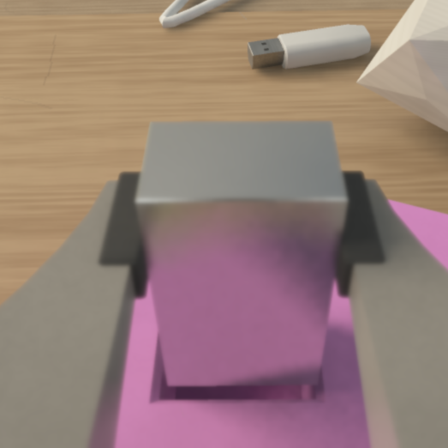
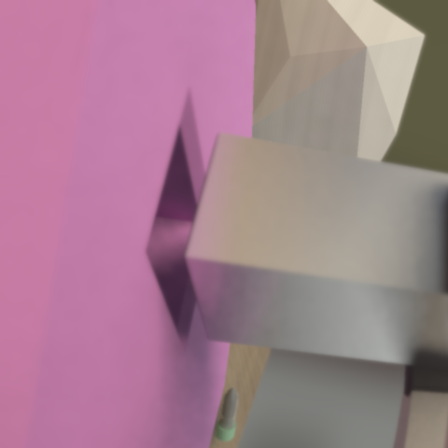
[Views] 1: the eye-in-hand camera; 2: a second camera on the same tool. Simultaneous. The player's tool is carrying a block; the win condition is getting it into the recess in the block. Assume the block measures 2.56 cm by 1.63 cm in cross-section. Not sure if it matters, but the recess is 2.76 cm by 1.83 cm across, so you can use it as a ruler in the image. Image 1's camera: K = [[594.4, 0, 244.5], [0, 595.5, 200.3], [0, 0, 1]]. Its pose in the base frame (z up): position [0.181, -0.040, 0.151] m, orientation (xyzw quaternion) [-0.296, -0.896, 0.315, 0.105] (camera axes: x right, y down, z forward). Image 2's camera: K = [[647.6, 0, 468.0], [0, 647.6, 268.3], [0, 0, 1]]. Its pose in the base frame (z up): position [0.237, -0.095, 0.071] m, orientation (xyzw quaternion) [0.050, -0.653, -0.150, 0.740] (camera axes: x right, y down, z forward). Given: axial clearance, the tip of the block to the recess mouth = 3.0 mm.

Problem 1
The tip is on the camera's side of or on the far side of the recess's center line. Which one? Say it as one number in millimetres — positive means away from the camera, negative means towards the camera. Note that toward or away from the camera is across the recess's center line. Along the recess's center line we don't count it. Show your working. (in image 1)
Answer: Image 1: tip at [242, 345], recess at [237, 350]
Image 2: tip at [211, 245], recess at [186, 232]
Let g be the gap along the axis, d the offset away from image 1's camera, and s the offset to the right in image 1
s ≈ 0.9 mm
In image 1 it looks 1.0 mm out along the axis: 0.56 g + 0.83 d - 0.01 s = 1.0
In image 2 it looks 3.0 mm out along the axis: 0.98 g + 0.09 d + 0.17 s = 3.0
Solving: g = 3.0 mm, d = -0.8 mm
=> -0.8
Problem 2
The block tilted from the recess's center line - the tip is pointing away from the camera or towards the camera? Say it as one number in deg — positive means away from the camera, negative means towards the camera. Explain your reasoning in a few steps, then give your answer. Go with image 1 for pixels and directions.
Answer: Tip at [242, 345]
30 mm back along its center line: [241, 230]
If it were straight, that would be at [241, 225]
The difference has a component of 4.6 px towards the camera
At about 4.75 px/mm, that's 4.6 / 4.75 = 1.0 mm
Its tail end leans asin(1.0 / 30) = 2° that way, so its tip points away from the camera
=> 2
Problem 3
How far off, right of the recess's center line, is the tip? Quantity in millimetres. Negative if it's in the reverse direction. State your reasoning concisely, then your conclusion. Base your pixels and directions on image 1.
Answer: Tip at [242, 345], recess at [237, 350]
Gap along the axis ≈ 3.0 mm
Pushed straight in, it lands at [242, 354]
Its miss has a component of 4.9 px right
Scale that way ≈ 5.41 px/mm
Offset = 4.9 / 5.41 = 0.9 mm
=> 0.9
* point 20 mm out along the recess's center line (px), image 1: [236, 279]
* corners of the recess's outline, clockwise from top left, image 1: [167, 311], [307, 310], [316, 395], [158, 396]
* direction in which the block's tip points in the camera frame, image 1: [0.00, 0.73, 0.69]
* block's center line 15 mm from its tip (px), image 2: [331, 263]
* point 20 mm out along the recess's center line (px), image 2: [349, 253]
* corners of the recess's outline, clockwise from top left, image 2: [188, 103], [211, 224], [185, 339], [150, 245]
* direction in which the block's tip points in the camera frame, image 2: [-0.97, -0.15, -0.21]
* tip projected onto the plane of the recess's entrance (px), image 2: [186, 242]
